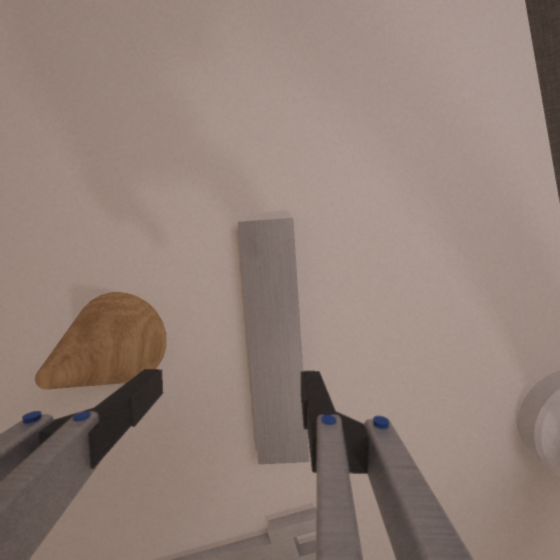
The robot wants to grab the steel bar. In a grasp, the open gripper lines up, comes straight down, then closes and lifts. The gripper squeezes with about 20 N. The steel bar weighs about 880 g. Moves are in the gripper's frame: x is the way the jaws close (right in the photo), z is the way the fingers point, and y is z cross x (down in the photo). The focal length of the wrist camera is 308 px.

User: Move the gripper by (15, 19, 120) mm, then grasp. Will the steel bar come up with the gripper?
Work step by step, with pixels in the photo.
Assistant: Open fingertips: (240, 341) and (313, 341)
Their height above the table: 5 mm
Way in: clear.
The fingers overlap it by 8 mm from their tips.
Width at the pads: 43 mm
Once gripped, the pads press on it head-on.
Weight: about 880 g
Center of mass: (275, 344), 2 mm horizontally from the middle of where it's gripped
The pads can hold that.
Answer: Yes.

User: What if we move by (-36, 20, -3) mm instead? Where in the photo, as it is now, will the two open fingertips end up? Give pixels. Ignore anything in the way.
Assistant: (80, 427) and (217, 429)

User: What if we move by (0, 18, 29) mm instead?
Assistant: (186, 389) and (298, 391)

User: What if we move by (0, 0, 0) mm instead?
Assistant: (162, 381) and (300, 383)

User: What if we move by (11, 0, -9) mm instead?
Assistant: (180, 391) and (328, 393)

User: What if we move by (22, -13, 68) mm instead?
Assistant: (237, 317) and (330, 317)

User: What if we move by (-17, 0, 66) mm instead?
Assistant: (177, 336) and (269, 337)

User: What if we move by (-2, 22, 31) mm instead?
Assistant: (184, 395) and (294, 396)

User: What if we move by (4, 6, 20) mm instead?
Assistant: (187, 375) and (307, 377)
